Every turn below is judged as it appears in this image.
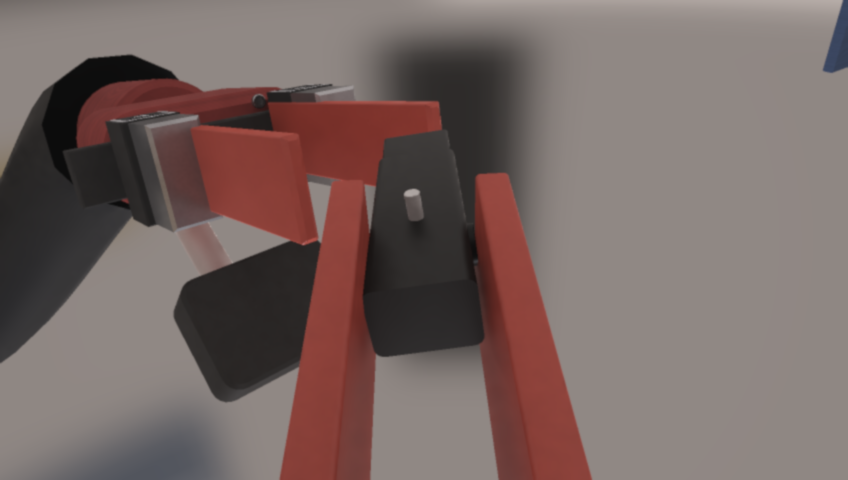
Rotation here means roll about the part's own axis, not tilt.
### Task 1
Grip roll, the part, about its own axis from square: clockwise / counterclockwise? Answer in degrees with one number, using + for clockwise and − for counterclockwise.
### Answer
-7
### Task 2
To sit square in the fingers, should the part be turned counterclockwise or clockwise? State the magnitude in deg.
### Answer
7° clockwise
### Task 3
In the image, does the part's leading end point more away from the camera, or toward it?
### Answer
Away
